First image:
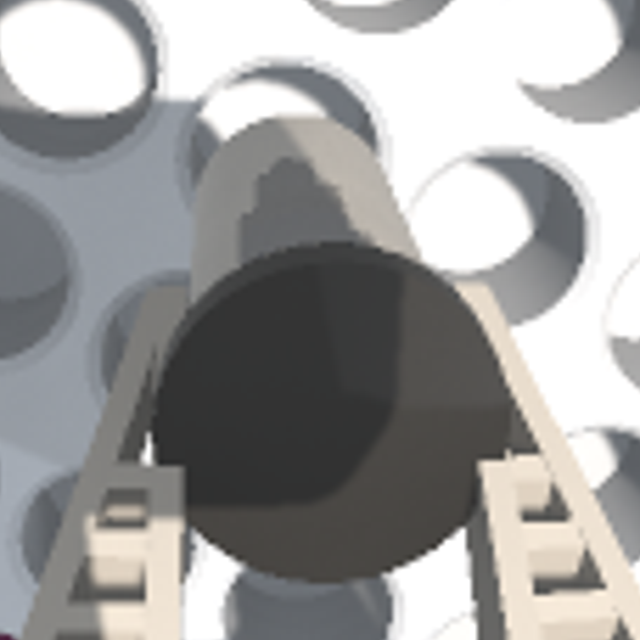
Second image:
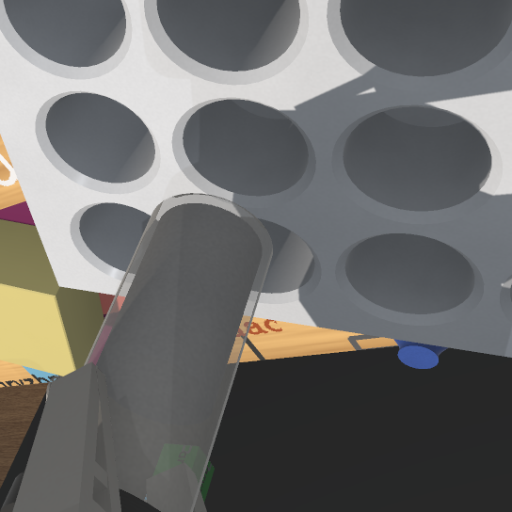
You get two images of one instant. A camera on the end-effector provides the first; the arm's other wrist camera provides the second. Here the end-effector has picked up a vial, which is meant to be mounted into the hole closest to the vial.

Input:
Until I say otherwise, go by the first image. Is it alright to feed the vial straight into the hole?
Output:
Yes. It's lined up and straight, so push it straight in.
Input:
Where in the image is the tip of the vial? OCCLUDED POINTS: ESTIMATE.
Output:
[293, 207]
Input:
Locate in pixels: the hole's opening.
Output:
[285, 161]
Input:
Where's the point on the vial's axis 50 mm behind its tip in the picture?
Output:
[318, 347]
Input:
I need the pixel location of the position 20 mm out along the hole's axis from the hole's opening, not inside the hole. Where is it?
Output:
[291, 197]
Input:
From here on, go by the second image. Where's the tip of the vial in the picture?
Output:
[211, 235]
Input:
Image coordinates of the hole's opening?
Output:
[241, 155]
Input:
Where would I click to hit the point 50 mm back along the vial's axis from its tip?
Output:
[131, 444]
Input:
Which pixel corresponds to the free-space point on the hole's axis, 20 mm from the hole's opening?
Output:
[218, 218]
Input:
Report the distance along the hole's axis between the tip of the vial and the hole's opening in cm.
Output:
2.52 cm
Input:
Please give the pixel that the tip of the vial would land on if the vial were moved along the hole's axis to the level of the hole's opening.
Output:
[241, 155]
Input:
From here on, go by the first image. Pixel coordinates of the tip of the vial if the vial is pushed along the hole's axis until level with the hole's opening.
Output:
[285, 160]
